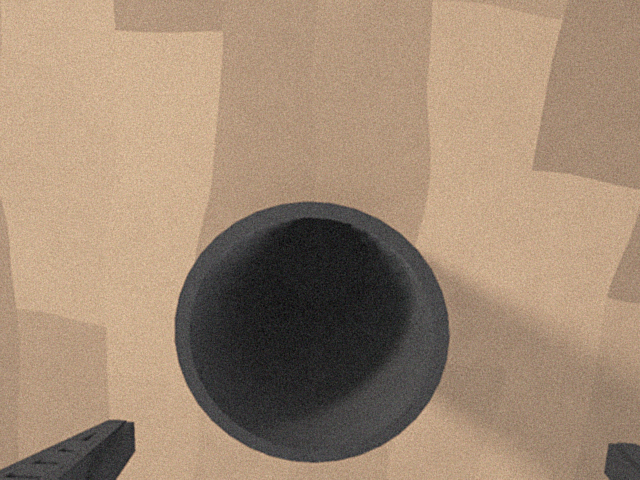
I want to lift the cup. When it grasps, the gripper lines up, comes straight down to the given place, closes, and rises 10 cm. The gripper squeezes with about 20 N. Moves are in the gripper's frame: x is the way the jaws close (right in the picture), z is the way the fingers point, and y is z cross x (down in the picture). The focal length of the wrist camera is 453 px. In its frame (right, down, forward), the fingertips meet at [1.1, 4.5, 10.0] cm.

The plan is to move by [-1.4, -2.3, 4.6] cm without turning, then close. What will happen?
It's held firmly, and lifts cleanly.

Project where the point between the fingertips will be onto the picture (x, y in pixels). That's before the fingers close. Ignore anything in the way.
[316, 286]

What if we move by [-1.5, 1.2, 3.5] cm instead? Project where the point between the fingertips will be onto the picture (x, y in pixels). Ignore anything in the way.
[308, 408]

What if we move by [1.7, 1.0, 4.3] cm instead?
[408, 394]
